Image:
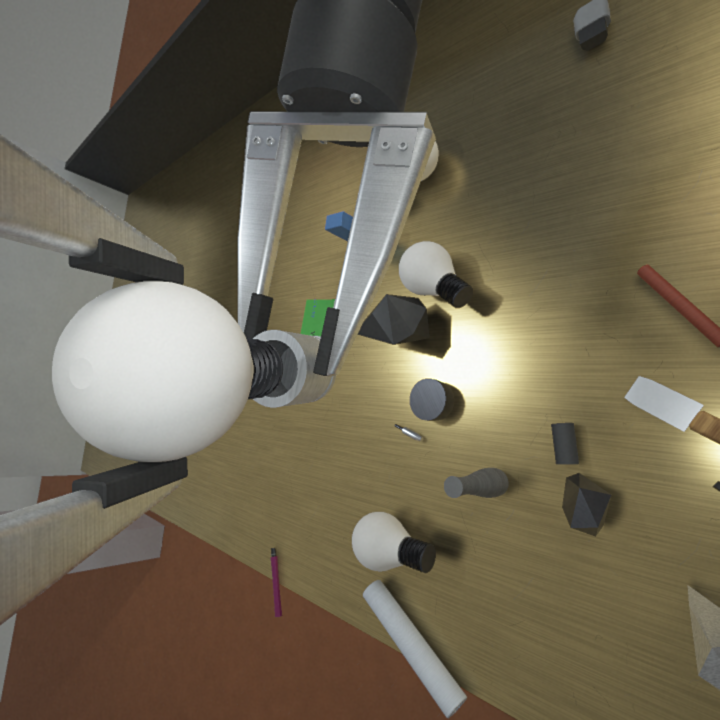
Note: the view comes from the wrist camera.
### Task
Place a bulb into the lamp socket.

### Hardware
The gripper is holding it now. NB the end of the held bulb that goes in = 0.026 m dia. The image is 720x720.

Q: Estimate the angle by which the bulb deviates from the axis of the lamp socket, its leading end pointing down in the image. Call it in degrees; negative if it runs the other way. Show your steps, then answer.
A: Leading end at (258, 368)
50 mm back along its center line: (179, 370)
If it were straight, that would be at (168, 367)
The difference has a component of 3.2 px down in the image
At about 3.05 px/mm, that's 3.2 / 3.05 = 1.0 mm
Its tail end leans asin(1.0 / 50) = 1° that way, so its leading end points up in the image
Answer: -1
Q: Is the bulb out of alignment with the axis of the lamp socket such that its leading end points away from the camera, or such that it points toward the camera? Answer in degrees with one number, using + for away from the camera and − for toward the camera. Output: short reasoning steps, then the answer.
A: If it were straight, the bulb would be seen about 35° from end-on
It's seen about 30° from end-on
Its tail end leans 35 - 30 = 5° toward the camera, so its leading end points away from the camera
Answer: 5
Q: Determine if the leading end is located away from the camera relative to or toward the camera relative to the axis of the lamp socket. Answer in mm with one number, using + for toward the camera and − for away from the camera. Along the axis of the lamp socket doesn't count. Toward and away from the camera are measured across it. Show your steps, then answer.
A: Leading end at (258, 368), lamp socket at (272, 368)
Gap along the axis ≈ 10.9 mm
Pushed straight in, it lands at (272, 368)
Its miss has a component of 0.5 px away from the camera
Scale that way ≈ 1.85 px/mm
Offset = 0.5 / 1.85 = 0.3 mm
Answer: -0.3
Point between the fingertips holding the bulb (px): (172, 370)
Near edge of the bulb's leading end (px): (282, 368)
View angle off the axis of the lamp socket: 33°
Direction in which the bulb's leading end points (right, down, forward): [0.28, 0.00, 0.96]
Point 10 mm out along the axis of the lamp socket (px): (259, 368)
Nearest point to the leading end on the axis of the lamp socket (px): (258, 368)
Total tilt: 5°
